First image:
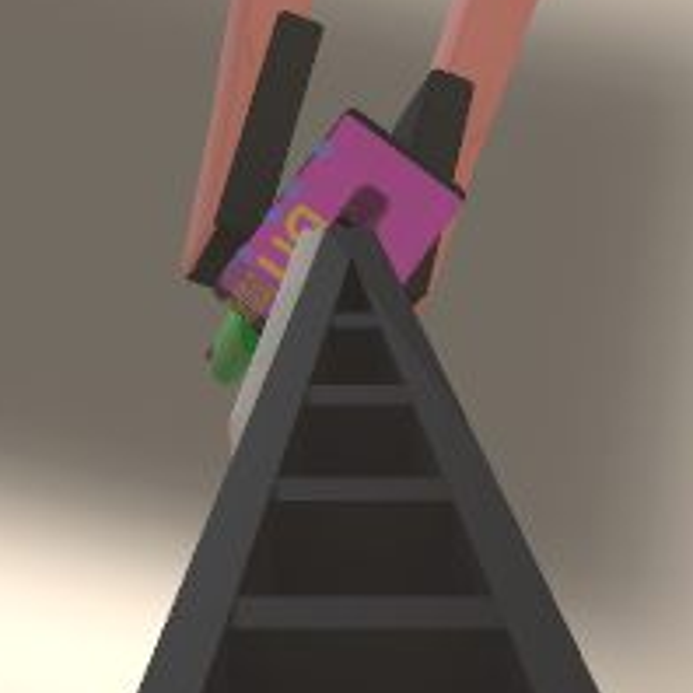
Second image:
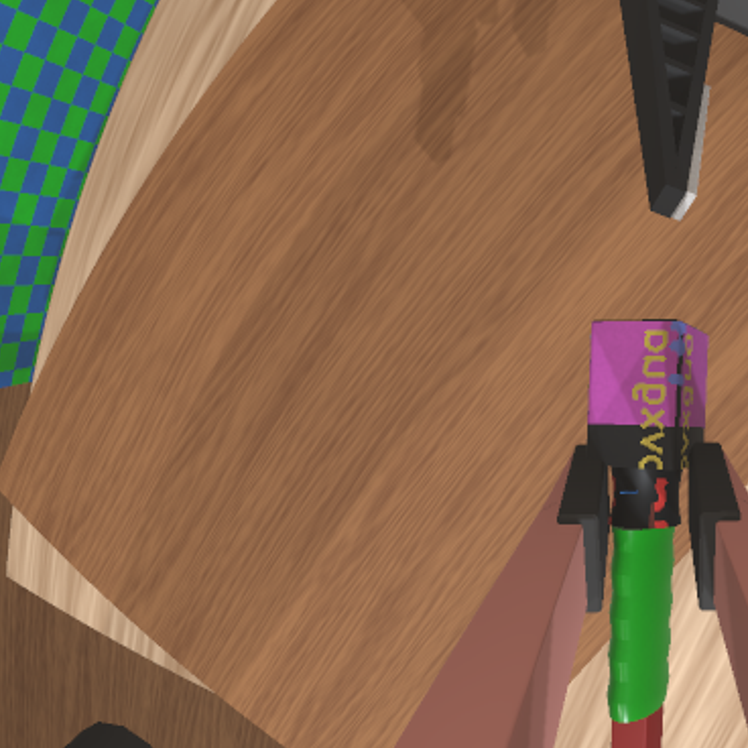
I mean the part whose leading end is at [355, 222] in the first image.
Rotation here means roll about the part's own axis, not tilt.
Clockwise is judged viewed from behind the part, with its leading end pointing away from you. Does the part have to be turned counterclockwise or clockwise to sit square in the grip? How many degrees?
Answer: Clockwise, 18.3°
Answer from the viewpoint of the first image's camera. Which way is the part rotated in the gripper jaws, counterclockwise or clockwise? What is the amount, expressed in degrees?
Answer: Clockwise, 18.3°
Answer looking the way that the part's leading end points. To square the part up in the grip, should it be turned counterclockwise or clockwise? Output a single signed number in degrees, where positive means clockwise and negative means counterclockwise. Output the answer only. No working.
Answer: 18.3
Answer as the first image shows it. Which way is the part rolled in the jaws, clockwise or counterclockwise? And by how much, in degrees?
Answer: Clockwise, 18.3°
